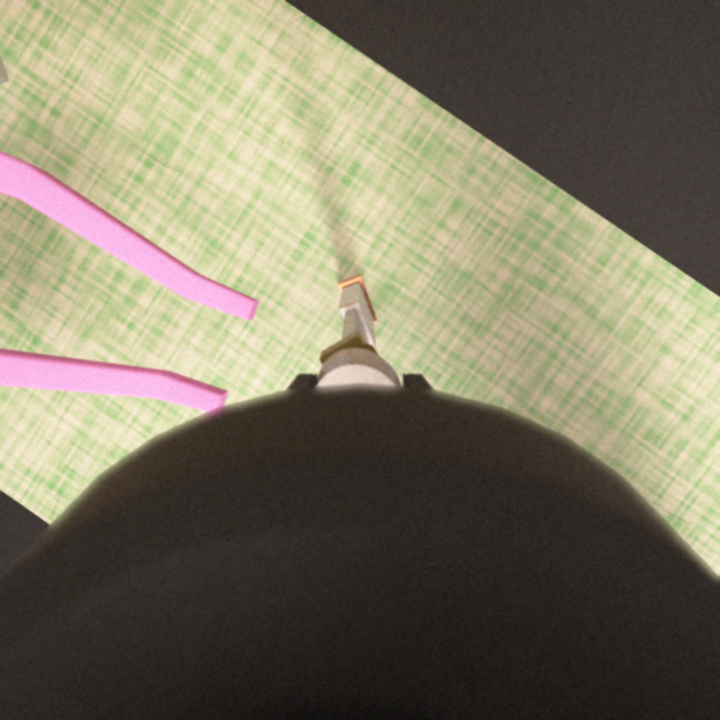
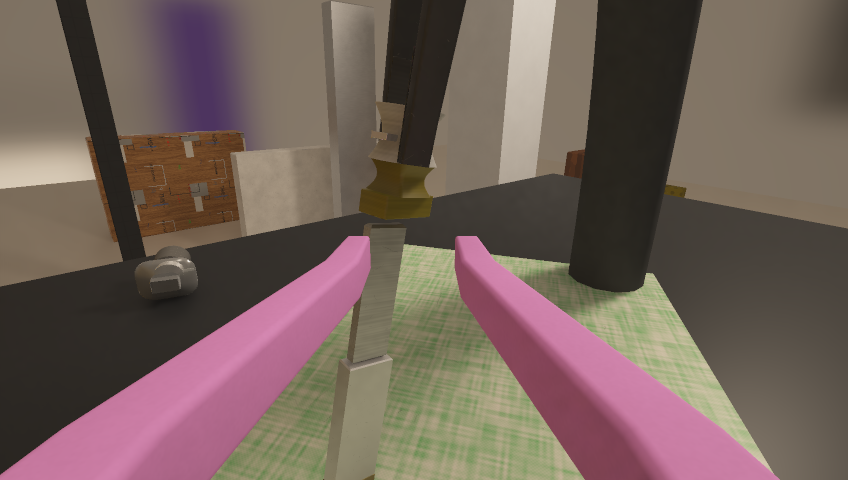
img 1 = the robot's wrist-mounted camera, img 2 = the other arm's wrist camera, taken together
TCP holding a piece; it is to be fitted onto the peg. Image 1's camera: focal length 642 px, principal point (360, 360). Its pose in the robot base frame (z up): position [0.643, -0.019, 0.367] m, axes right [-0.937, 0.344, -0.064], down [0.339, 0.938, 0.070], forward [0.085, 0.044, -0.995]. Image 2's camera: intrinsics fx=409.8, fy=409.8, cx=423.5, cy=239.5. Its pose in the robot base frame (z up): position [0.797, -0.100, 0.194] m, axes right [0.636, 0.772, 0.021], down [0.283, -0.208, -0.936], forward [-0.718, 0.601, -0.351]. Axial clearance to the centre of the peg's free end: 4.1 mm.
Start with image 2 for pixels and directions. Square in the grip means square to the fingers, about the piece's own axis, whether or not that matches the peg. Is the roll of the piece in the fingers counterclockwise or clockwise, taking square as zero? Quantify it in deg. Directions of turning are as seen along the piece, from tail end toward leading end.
31° counterclockwise

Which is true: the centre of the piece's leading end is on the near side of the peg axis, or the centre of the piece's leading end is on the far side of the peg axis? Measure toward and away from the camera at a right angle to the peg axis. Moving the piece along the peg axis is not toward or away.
Far side

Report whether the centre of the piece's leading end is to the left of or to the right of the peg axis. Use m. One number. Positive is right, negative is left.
0.0031

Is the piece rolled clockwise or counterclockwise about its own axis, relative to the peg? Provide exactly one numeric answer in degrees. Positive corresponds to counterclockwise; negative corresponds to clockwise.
10
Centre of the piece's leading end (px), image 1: (360, 374)
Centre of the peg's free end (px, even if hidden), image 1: (356, 362)
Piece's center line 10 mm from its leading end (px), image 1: (360, 382)
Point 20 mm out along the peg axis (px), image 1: (356, 377)
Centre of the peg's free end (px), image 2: (386, 223)
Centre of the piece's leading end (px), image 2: (395, 214)
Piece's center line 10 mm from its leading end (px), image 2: (398, 190)
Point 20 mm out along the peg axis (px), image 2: (393, 175)
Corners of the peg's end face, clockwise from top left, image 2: (369, 222), (399, 222), (402, 224), (372, 224)
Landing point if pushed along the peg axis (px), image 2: (393, 223)
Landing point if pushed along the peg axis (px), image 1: (360, 371)

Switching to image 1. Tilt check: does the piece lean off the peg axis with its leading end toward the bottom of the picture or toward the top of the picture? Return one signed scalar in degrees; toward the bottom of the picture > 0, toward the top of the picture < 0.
0

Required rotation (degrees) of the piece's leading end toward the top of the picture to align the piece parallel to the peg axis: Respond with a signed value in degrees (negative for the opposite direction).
0

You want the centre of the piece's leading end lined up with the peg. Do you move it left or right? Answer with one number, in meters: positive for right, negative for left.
-0.0011

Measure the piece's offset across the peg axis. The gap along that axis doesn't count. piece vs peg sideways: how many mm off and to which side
1.1 mm, right
